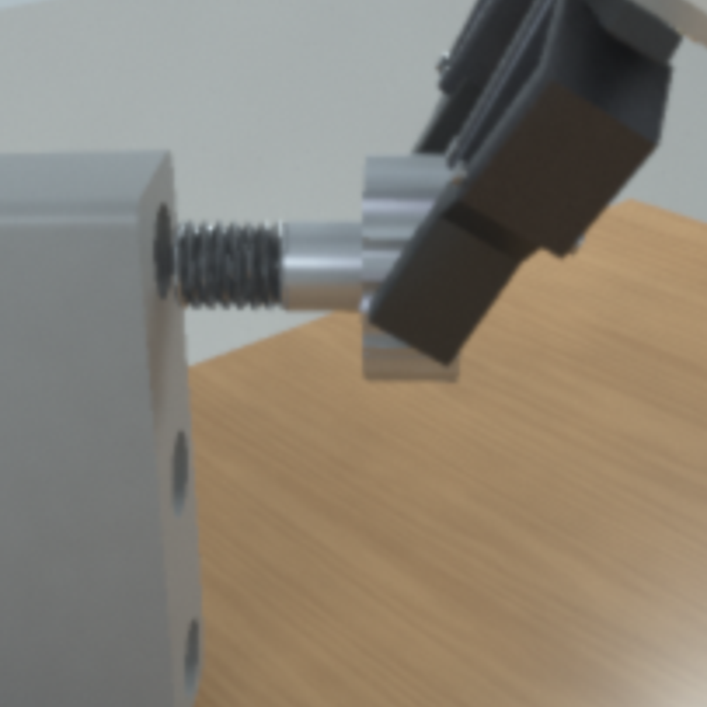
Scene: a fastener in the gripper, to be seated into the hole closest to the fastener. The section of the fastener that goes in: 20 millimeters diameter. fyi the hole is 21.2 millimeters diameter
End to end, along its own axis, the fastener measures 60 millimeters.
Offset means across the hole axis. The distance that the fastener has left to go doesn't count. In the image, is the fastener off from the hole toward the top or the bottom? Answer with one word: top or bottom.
bottom

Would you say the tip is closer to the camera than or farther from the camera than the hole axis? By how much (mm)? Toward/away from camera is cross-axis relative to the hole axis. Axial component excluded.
Unclear from this view: somewhere between 3 mm closer and 14 mm farther. I'd look again from closer, or from another side.
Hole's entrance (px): [163, 251]
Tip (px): [180, 265]
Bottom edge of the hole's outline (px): [163, 300]
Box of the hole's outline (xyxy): [153, 202, 172, 300]
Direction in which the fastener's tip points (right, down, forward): [-0.96, -0.02, 0.28]
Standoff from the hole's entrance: 3 mm
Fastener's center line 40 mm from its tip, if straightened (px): [364, 265]
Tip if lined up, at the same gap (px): [178, 251]
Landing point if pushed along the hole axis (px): [166, 265]
